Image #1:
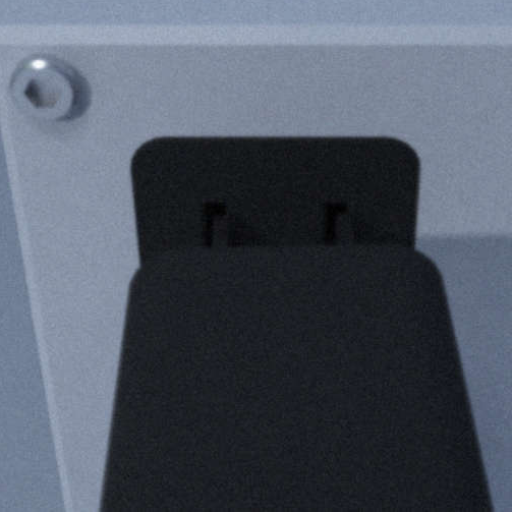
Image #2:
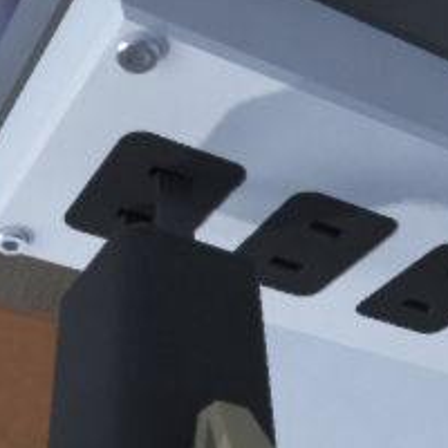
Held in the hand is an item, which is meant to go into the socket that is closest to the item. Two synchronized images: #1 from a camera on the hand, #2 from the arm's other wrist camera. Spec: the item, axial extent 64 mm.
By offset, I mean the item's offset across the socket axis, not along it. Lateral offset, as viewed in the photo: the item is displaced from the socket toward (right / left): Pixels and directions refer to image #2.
Right
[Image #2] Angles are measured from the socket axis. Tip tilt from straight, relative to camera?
3° away from the camera.
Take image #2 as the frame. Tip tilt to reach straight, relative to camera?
3° toward the camera.
